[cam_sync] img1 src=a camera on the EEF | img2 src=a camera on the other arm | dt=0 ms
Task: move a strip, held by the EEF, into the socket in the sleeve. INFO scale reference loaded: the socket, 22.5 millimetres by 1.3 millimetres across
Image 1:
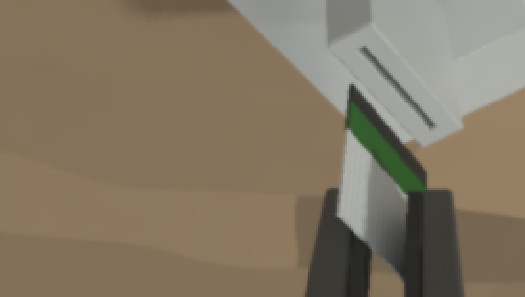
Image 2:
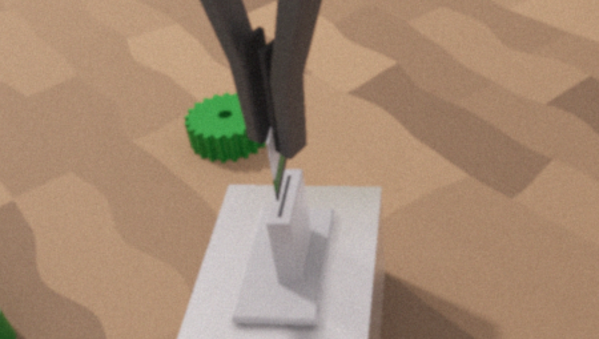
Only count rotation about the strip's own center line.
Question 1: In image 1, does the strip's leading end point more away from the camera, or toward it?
Away
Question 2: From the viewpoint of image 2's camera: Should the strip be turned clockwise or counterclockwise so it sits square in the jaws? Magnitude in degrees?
Clockwise, 31°
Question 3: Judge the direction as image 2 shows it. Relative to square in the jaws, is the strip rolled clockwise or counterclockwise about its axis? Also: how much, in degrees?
Counterclockwise, 31°
